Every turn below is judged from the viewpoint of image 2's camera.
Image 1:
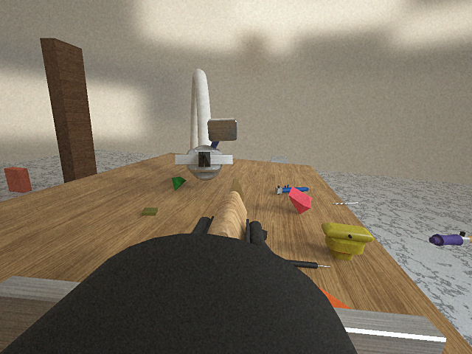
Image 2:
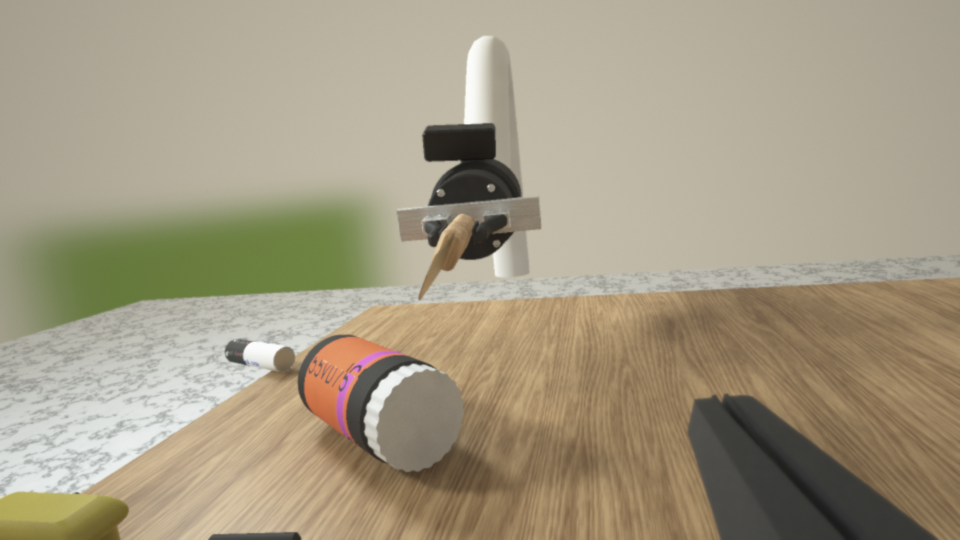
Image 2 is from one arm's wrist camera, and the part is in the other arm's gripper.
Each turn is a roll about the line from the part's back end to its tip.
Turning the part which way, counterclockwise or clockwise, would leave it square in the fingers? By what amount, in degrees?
counterclockwise, 28°
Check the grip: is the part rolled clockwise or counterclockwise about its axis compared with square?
clockwise
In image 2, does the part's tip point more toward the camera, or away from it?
toward
